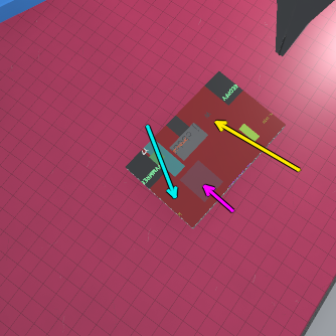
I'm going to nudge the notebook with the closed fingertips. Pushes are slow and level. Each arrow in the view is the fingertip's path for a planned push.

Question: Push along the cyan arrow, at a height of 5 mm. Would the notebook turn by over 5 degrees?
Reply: Yes
